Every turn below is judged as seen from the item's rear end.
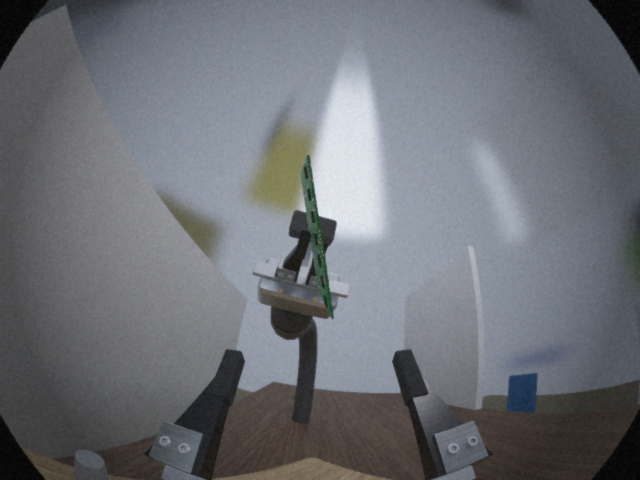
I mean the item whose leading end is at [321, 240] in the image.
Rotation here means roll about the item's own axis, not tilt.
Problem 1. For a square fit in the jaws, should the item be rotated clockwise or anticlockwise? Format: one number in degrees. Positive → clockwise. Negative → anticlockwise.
-23.5
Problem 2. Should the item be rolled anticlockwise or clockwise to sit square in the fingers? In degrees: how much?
23.5 deg anticlockwise
